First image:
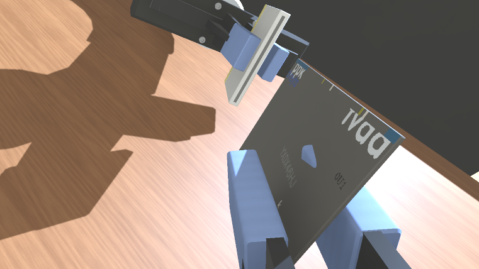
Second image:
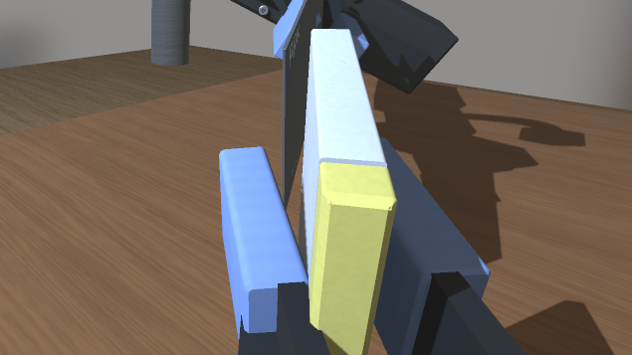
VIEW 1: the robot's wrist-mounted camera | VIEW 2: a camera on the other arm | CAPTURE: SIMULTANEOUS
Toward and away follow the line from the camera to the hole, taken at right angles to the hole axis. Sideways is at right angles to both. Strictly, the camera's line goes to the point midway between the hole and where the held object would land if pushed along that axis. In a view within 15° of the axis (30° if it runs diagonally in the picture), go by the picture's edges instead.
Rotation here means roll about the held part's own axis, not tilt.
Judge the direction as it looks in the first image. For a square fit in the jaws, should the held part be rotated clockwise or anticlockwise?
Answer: anticlockwise
